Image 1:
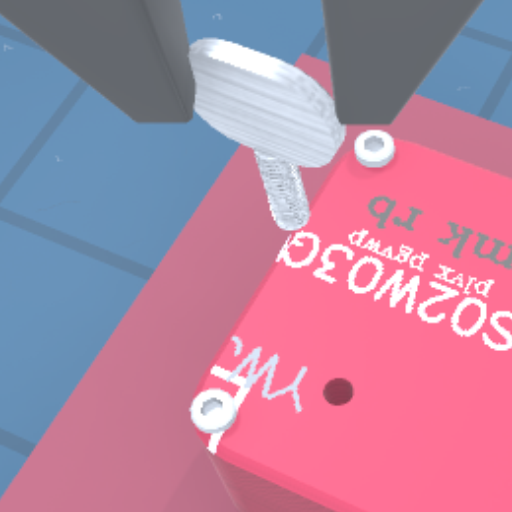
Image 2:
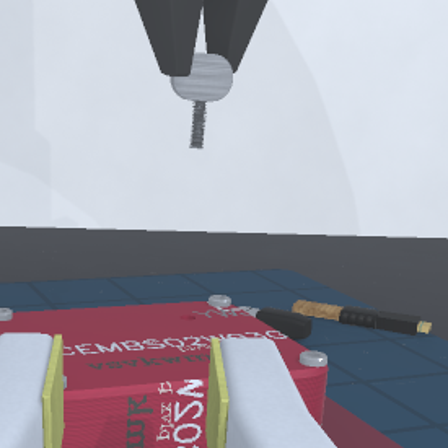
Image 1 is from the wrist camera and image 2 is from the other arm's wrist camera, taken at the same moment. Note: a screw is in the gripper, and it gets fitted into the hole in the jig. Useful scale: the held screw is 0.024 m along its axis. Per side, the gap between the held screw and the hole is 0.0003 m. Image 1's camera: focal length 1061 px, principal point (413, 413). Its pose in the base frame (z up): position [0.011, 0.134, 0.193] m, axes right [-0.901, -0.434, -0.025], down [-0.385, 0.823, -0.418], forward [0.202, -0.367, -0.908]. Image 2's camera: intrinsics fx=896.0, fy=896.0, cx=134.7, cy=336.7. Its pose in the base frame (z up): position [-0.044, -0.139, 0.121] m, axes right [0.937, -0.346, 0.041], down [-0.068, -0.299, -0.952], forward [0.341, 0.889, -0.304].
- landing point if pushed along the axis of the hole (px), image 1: (332, 399)
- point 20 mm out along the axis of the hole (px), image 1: (324, 325)
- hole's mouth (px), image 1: (338, 391)
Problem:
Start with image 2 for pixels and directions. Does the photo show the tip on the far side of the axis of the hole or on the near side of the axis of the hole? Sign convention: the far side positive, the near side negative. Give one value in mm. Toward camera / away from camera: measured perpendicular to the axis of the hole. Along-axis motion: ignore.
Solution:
1
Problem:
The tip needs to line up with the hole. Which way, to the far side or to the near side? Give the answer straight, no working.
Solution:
near side
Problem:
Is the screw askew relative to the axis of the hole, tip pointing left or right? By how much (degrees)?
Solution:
1° left
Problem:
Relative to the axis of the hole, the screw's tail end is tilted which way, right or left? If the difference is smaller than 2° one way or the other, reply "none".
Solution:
none
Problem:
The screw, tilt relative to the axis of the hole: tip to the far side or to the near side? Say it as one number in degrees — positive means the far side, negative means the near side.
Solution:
-1
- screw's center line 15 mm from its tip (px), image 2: (201, 88)
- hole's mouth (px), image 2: (187, 317)
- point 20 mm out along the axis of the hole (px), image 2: (192, 246)
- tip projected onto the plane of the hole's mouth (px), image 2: (186, 316)
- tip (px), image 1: (292, 216)
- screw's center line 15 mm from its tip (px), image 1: (267, 124)
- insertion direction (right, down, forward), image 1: [0.03, 0.42, 0.91]
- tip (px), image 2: (196, 148)
